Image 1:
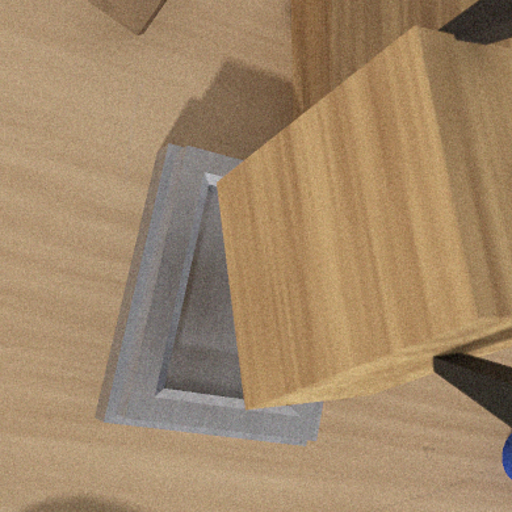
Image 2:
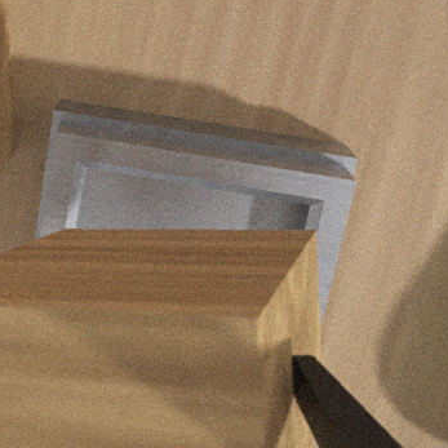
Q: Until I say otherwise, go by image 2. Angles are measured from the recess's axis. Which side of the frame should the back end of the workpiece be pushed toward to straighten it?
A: Right

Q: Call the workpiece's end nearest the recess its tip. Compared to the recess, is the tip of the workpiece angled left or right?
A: Right.

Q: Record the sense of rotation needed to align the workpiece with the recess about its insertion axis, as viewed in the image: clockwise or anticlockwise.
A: clockwise

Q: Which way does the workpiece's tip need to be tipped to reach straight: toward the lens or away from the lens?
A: Toward the lens, by 12°.
